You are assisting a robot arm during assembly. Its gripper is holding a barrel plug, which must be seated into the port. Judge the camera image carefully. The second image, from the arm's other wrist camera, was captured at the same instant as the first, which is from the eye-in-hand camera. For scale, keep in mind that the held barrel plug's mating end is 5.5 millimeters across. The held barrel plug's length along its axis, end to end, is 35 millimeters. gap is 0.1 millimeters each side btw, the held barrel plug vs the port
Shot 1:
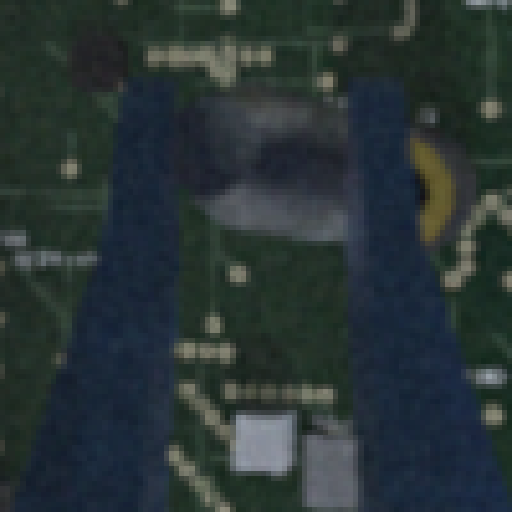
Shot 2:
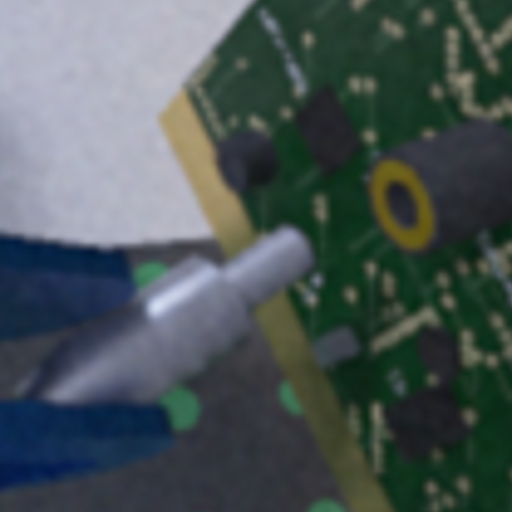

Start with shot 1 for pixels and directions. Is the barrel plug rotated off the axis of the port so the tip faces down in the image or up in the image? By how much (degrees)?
6° down
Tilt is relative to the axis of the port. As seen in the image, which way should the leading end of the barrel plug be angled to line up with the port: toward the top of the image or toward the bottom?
top
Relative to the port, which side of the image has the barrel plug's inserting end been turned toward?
Right
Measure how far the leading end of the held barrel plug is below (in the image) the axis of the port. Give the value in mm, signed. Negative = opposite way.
-1
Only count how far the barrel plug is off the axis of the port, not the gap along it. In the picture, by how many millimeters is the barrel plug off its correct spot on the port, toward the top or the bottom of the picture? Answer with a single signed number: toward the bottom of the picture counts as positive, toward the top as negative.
-1 mm
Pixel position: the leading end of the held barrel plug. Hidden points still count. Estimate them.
[375, 184]
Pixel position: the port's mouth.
[396, 193]
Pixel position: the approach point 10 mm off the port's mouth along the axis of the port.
[379, 198]
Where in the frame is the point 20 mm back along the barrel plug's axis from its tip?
[288, 163]
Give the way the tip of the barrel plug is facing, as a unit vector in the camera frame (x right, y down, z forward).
[0.37, 0.25, 0.89]
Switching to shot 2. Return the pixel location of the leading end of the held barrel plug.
[302, 246]
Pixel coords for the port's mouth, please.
[402, 204]
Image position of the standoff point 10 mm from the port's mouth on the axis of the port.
[323, 235]
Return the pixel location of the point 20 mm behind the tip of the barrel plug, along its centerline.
[149, 345]
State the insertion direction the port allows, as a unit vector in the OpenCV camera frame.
[0.89, -0.34, 0.29]
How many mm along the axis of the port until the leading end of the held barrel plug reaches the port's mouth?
12 mm
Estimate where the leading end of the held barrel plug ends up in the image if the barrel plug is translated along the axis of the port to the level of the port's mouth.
[396, 209]
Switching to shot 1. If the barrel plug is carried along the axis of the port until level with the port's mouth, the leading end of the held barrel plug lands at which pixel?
[396, 178]
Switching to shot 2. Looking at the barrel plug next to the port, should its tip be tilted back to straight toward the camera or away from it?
Its tip should be tilted back away from the camera.
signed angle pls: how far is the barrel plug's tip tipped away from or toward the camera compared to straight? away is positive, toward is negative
-5°
